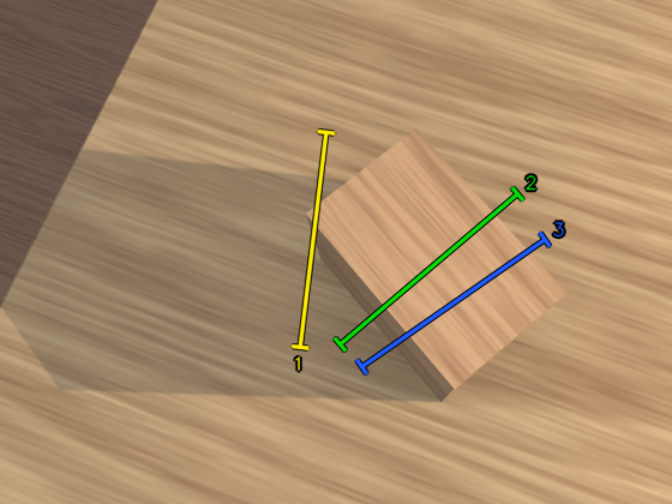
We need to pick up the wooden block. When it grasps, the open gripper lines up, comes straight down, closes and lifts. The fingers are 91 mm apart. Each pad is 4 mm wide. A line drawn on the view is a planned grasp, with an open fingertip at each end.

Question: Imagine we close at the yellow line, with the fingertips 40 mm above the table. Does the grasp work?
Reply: No.
